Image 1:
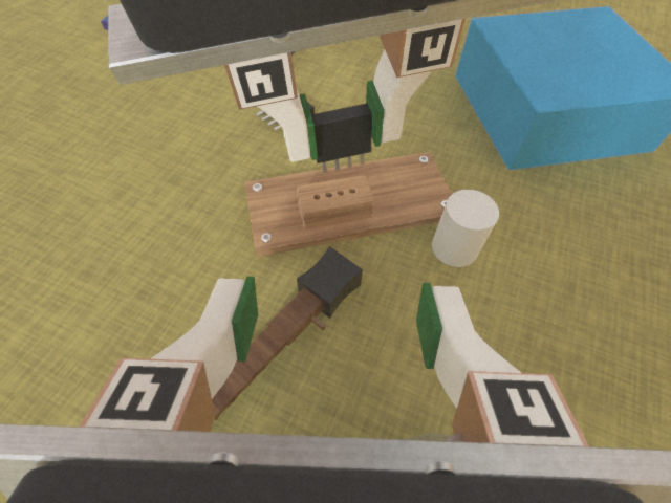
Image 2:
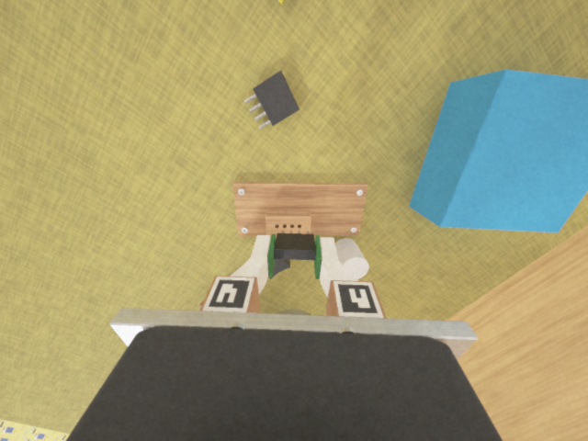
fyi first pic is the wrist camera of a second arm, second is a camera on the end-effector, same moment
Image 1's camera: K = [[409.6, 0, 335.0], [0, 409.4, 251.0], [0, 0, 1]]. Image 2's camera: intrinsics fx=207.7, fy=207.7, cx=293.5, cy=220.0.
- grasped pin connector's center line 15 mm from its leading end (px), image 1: [341, 137]

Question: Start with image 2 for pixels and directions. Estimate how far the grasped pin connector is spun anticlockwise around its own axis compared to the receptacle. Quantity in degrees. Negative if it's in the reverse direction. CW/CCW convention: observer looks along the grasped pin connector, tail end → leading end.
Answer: 0
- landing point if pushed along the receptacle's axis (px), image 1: [342, 187]

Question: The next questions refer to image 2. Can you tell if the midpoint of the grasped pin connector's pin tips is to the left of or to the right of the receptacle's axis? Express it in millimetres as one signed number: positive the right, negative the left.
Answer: 4.2

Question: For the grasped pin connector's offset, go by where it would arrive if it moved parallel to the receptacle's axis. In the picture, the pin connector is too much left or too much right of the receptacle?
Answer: Too much right

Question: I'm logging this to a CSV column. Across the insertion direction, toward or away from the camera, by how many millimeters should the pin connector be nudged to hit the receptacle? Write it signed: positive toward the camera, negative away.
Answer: -1.9

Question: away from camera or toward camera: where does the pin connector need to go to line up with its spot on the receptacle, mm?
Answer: away from camera, 1.9 mm
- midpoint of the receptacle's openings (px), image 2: [288, 226]
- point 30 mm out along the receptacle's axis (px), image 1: [335, 137]
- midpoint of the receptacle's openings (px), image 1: [334, 193]
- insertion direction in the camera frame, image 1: [-0.01, 0.55, 0.83]

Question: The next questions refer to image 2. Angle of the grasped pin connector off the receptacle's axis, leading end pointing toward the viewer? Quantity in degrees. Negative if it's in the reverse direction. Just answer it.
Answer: -2
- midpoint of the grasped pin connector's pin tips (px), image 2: [295, 232]
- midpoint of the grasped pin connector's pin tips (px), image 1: [343, 167]
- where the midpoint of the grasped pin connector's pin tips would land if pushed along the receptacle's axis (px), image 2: [294, 223]
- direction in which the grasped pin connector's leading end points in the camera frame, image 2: [0.02, -0.41, 0.91]

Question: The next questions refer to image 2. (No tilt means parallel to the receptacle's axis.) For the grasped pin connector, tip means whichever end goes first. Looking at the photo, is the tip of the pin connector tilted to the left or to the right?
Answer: To the right.

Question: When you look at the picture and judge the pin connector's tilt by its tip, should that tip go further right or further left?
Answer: The tip should go further left.
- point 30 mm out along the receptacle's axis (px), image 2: [290, 251]
